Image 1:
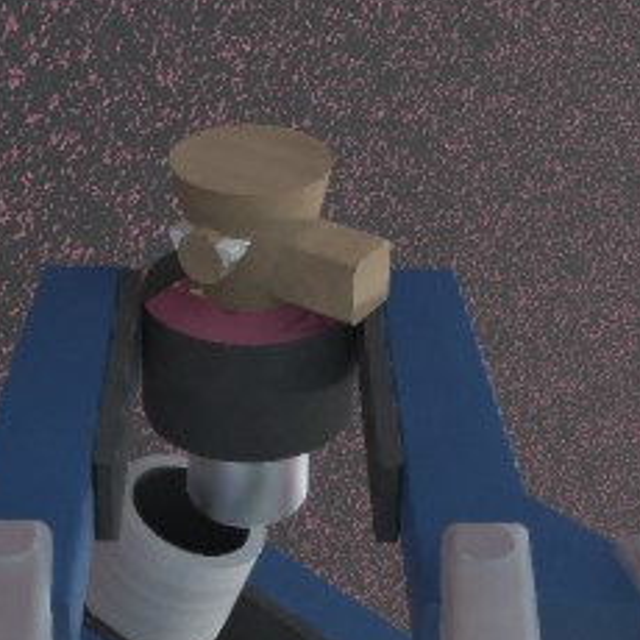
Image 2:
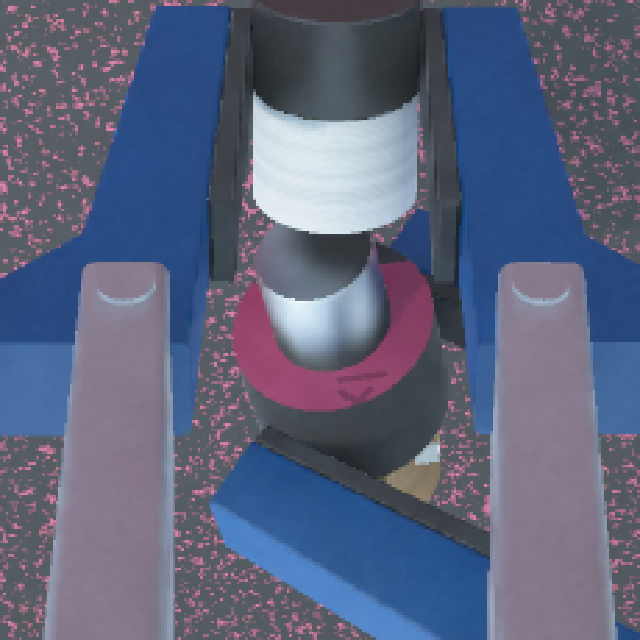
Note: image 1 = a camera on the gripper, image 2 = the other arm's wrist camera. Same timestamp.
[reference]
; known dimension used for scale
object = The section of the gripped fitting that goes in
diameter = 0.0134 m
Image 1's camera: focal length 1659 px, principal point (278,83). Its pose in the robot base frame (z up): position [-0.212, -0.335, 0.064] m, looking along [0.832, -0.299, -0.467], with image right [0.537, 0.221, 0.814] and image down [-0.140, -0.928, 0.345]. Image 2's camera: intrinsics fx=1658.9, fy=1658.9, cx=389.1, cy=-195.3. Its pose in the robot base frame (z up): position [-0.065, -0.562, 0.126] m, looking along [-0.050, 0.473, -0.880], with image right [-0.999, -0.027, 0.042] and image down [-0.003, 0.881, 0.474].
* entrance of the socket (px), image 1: (191,509)
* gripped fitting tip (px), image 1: (247,491)
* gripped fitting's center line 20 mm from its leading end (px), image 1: (249,337)
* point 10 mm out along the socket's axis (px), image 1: (223,442)
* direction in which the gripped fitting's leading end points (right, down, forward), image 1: [-0.02, 0.92, 0.39]
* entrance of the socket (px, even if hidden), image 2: (335,189)
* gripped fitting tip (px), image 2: (313,251)
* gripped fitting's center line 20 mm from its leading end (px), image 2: (344,363)
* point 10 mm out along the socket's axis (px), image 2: (334,269)
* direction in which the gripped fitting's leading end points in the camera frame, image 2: [-0.15, -0.80, -0.58]
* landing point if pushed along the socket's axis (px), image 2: (313,209)
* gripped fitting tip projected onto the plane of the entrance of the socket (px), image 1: (230,525)
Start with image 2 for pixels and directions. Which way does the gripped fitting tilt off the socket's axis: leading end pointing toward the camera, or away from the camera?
toward
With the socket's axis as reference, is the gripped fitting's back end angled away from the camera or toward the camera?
away
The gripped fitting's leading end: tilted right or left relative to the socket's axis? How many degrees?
10 degrees left
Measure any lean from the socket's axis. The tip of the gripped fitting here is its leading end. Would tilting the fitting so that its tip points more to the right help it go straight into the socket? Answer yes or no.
yes
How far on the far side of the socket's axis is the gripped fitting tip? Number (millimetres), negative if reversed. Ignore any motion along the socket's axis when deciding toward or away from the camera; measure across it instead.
-4
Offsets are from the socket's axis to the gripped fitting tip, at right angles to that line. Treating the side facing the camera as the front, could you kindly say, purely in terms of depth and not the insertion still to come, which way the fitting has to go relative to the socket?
Toward the back
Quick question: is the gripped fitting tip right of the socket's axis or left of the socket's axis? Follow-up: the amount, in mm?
2 mm left
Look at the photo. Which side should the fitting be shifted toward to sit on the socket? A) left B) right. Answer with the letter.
B
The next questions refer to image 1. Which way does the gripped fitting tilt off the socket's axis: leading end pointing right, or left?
right
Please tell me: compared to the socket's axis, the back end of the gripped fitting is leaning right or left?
left
